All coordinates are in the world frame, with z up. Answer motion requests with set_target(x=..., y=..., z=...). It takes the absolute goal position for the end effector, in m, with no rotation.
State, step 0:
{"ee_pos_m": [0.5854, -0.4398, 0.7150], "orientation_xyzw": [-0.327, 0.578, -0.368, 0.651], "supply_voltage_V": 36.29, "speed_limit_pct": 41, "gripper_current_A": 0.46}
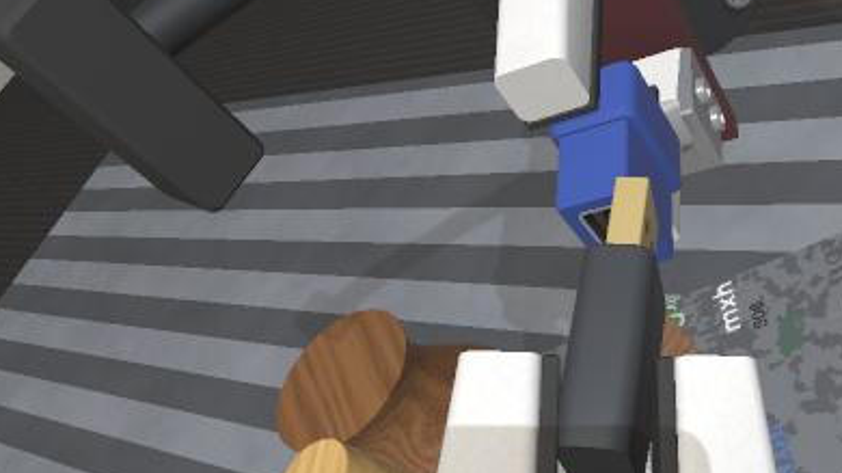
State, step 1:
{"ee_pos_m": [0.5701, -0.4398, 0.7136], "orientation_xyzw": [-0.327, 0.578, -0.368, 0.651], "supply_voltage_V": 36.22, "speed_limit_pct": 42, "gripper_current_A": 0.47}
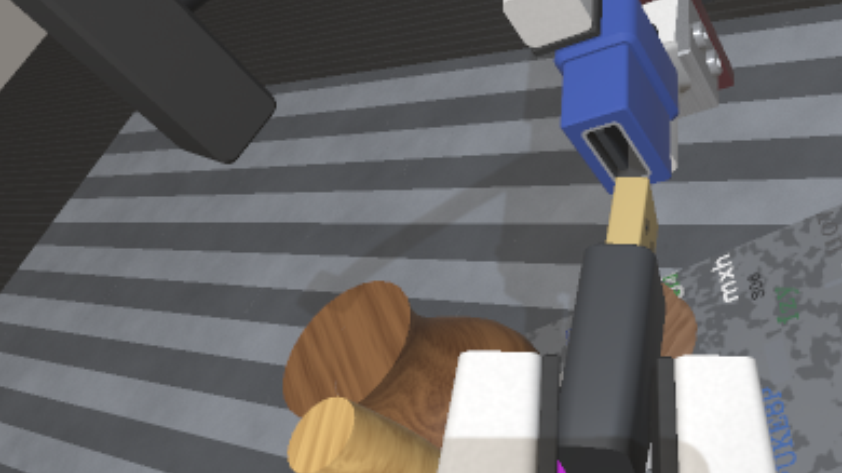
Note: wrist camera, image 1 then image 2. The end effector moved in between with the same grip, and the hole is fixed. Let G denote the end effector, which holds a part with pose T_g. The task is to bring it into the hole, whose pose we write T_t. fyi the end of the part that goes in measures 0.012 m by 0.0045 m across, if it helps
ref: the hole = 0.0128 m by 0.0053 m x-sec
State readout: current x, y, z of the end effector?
[0.5701, -0.4398, 0.7136]
